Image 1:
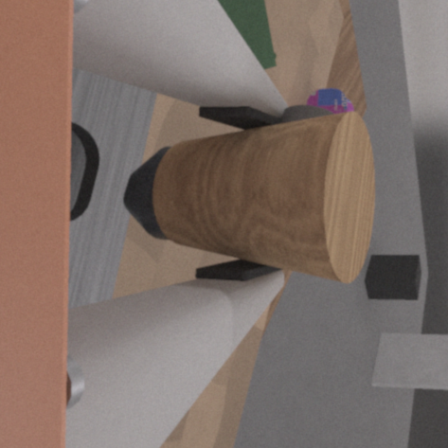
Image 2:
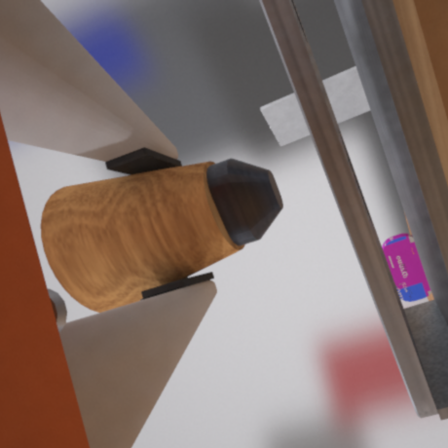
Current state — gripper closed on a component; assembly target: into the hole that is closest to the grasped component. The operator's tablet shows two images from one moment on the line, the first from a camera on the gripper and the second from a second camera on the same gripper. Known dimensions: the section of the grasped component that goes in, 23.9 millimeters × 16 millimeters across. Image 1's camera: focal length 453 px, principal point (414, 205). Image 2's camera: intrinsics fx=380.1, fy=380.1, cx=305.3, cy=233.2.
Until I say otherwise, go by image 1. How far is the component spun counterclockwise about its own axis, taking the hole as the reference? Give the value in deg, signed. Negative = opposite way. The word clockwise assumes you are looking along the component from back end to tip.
-3
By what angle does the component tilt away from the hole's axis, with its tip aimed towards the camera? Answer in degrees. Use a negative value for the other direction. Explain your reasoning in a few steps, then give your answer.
If it were straight, the component would be seen about 50° from end-on
It's seen about 49° from end-on
Its back end leans 50 - 49 = 1° closer to the camera, so its tip points farther from the camera
Answer: -1
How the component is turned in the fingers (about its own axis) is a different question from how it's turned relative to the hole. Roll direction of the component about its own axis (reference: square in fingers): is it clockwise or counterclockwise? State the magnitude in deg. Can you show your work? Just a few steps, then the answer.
Across its tip, its midline runs from (130, 212) to (143, 171)
Square in the fingers, that would run from (136, 213) to (137, 169)
So it's rolled about 20° clockwise
Answer: 20° clockwise
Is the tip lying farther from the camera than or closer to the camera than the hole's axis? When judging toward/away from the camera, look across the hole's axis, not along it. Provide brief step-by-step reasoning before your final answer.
Image 1: tip at (137, 191), hole at (66, 171)
Image 2: tip at (276, 189), hole at (339, 184)
Let g be the gap along the axis, d the offset away from image 1's camera, and s the offset downward in image 1
s ≈ 5.7 mm
In image 1 it looks 14.0 mm out along the axis: 0.7 g + 0.72 d - 0.02 s = 14.0
In image 2 it looks 16.9 mm out along the axis: 1.0 g - 0.06 d - 0.01 s = 16.9
Solving: g = 17.1 mm, d = 2.9 mm
Answer: Farther
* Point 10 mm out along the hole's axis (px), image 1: (101, 170)
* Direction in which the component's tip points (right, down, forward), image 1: [-0.99, -0.03, 0.17]
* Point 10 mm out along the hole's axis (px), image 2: (304, 198)
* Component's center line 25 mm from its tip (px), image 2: (194, 216)
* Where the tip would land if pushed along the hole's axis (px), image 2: (334, 167)
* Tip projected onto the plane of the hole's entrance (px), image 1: (77, 193)
